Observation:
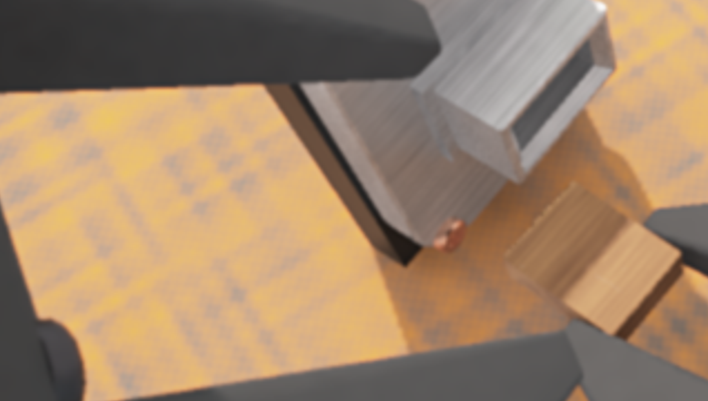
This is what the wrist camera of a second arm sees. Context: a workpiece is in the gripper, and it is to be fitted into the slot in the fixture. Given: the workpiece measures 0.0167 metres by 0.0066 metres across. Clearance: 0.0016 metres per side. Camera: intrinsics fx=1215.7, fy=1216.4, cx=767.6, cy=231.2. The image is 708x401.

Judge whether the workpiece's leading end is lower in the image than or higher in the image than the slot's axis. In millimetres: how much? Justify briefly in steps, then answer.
Leading end at (540, 228), slot at (563, 97)
Gap along the axis ≈ 9.2 mm
Pushed straight in, it lands at (494, 199)
Its miss has a component of 122.8 px toward the bottom of the picture
Scale that way ≈ 6.29 px/mm
Offset = 122.8 / 6.29 = 19.5 mm
Answer: Lower, 19.5 mm
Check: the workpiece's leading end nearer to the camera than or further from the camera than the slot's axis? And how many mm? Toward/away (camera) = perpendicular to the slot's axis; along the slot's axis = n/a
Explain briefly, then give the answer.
Leading end at (540, 228), slot at (563, 97)
Gap along the axis ≈ 9.2 mm
Pushed straight in, it lands at (494, 199)
Its miss has a component of 6.2 px nearer to the camera
Scale that way ≈ 2.75 px/mm
Offset = 6.2 / 2.75 = 2.3 mm
Answer: Nearer, 2.3 mm
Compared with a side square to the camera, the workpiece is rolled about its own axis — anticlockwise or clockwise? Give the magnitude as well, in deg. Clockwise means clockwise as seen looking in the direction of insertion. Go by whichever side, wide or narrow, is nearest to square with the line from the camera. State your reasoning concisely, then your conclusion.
Across its leading end, its midline runs from (505, 267) to (575, 190)
Square to the camera, that would run from (509, 271) to (571, 184)
So it's rolled about 17° clockwise
Answer: Clockwise, 17°
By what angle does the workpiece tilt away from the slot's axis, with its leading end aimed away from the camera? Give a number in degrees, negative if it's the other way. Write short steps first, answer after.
Leading end at (540, 228)
20 mm back along its center line: (640, 297)
If it were straight, that would be at (645, 292)
The difference has a component of 0.8 px nearer to the camera
At about 2.0 px/mm, that's 0.8 / 2.0 = 0.4 mm
Its tail end leans asin(0.4 / 20) = 1° that way, so its leading end points further from the camera
Answer: 1
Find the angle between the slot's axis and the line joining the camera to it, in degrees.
65°
